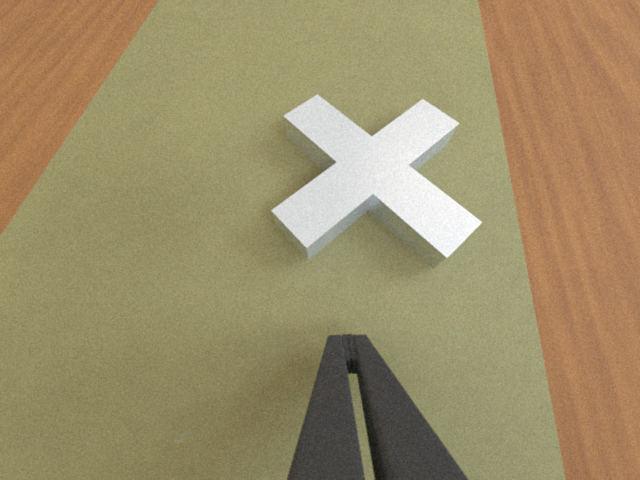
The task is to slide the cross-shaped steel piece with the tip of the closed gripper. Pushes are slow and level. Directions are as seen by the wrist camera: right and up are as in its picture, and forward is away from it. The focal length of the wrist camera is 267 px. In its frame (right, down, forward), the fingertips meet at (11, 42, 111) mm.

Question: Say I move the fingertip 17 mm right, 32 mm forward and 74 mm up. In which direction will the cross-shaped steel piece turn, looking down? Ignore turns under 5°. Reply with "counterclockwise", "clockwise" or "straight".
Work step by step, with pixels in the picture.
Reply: The push goes from (346, 340) to (372, 180).
In the picture, it goes mostly up.
The center of mass is at (369, 173).
The push's line passes through the center of mass.
Pushing up, through the center of mass, slides it with almost no turn.
Answer: straight

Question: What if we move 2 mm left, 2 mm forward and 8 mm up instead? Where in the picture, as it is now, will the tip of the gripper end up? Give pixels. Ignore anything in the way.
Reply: (340, 319)

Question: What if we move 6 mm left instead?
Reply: (333, 340)
